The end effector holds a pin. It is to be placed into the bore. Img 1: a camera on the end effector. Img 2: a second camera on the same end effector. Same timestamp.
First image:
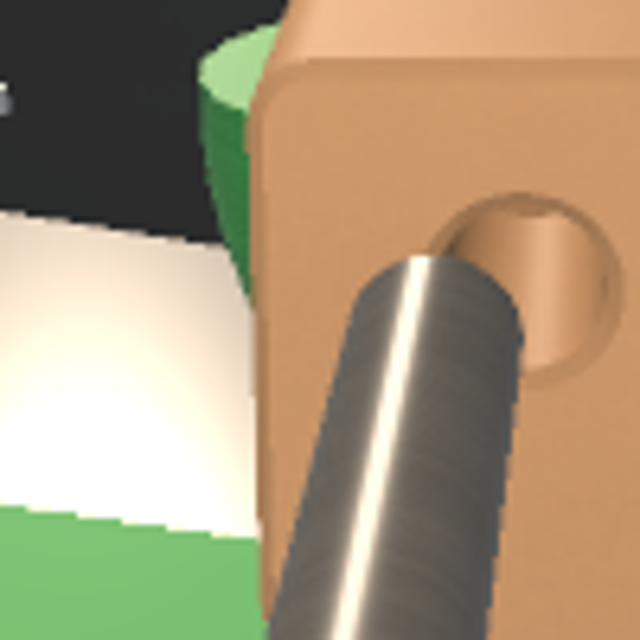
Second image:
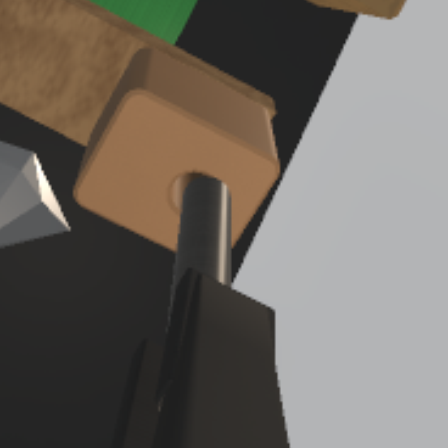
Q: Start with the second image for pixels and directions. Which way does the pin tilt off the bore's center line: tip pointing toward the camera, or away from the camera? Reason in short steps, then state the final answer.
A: Tip at [206, 198]
30 mm back along its center line: [203, 256]
If it were straight, that would be at [208, 263]
The difference has a component of 6.0 px toward the camera
At about 4.23 px/mm, that's 6.0 / 4.23 = 1.4 mm
Its rear end leans asin(1.4 / 30) = 3° that way, so its tip points away from the camera
=> away
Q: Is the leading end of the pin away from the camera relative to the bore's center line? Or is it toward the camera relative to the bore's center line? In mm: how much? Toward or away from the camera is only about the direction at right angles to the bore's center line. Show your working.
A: The second image: tip at [206, 198], bore at [194, 195]
The first image: tip at [435, 338], bore at [521, 292]
Let g be the gap along the axis, d the offset away from the second image's camera, and s the offset to the right in the second image
s ≈ 3.0 mm
In the second image it looks 0.7 mm out along the axis: 0.44 g + 0.9 d - 0.01 s = 0.7
In the first image it looks 3.3 mm out along the axis: 0.32 g - 0.52 d - 0.79 s = 3.3
Solving: g = 10.6 mm, d = -4.4 mm
=> toward, 4.4 mm
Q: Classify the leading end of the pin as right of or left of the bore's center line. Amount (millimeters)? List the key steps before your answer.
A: Tip at [206, 198], bore at [194, 195]
Gap along the axis ≈ 10.6 mm
Pushed straight in, it lands at [206, 179]
Its miss has a component of 12.1 px right
Scale that way ≈ 4.05 px/mm
Offset = 12.1 / 4.05 = 3.0 mm
=> right, 3.0 mm
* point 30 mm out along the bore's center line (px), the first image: [509, 459]
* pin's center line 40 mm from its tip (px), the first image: [378, 632]
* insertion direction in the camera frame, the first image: [0.00, -0.24, 0.97]
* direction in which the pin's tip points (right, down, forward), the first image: [0.03, -0.29, 0.96]
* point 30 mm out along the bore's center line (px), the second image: [193, 255]
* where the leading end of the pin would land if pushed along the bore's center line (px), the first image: [442, 285]
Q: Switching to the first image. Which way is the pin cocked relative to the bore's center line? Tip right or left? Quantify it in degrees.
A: right, 1°
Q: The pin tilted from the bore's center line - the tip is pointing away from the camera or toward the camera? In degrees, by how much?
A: toward, 3°
